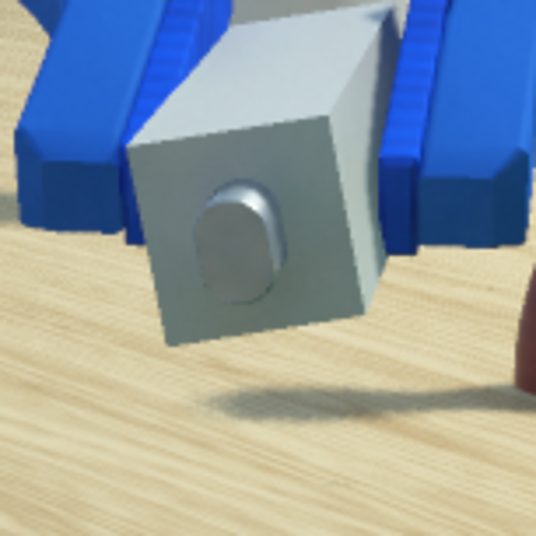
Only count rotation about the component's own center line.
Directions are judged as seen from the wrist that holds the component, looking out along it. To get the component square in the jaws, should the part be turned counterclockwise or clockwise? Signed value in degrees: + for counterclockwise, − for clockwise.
12

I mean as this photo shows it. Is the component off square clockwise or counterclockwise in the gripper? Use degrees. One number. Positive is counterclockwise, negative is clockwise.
12

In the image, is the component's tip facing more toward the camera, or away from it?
toward

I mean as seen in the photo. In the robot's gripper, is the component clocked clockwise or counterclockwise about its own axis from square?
counterclockwise

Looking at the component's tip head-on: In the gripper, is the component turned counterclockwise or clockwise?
counterclockwise
